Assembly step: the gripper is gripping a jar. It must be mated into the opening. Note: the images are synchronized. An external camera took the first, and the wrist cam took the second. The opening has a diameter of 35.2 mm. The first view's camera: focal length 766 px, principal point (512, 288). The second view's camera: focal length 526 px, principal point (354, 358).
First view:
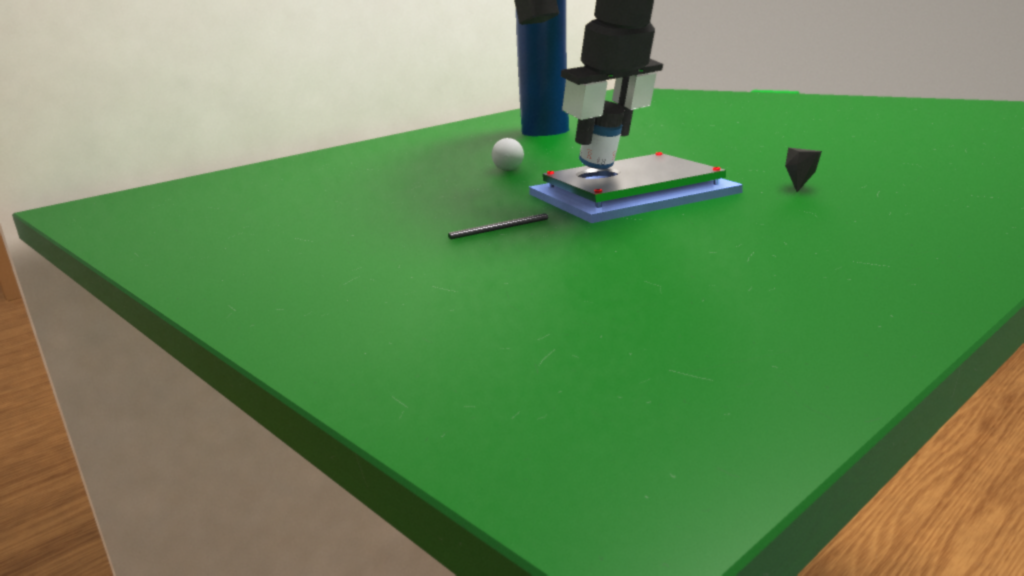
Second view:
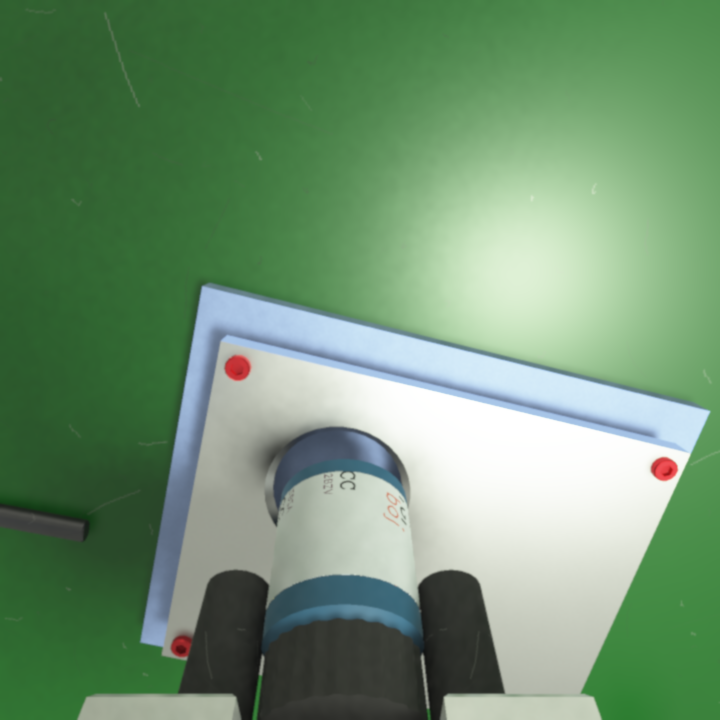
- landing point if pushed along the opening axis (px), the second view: (344, 480)
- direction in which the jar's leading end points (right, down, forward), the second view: [-0.01, -0.56, 0.83]
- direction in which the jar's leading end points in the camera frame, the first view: [-0.13, 0.81, 0.57]
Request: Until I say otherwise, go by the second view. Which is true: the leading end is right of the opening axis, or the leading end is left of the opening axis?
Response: right
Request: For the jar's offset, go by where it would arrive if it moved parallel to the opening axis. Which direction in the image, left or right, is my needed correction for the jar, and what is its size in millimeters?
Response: Left, 1.7 mm
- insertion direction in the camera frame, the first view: [0.08, 0.93, 0.35]
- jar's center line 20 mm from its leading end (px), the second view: (343, 569)
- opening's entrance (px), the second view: (337, 494)
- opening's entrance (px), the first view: (598, 173)
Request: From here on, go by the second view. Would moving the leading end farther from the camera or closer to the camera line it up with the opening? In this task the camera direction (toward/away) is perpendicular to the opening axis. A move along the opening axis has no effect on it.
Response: farther
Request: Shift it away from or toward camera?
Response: Away
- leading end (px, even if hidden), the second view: (343, 497)
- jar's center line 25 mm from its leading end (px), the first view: (601, 136)
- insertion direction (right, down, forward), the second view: [0.00, -0.27, 0.96]
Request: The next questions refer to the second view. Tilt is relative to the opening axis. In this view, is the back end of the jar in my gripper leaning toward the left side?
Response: No
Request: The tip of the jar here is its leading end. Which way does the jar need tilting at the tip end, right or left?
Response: Right
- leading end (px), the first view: (596, 162)
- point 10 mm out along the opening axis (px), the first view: (597, 162)
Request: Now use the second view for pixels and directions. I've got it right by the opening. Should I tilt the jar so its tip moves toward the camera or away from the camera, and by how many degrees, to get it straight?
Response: Tip away from the camera, 19°
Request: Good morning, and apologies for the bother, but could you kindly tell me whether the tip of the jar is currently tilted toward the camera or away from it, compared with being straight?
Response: Toward
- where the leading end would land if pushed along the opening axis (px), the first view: (596, 172)
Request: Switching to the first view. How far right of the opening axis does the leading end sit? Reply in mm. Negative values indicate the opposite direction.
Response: -1.4
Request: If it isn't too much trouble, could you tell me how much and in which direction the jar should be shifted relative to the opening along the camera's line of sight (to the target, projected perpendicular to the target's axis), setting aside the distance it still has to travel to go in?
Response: 4.3 mm toward the camera
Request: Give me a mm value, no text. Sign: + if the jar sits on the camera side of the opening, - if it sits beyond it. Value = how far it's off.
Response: -4.3
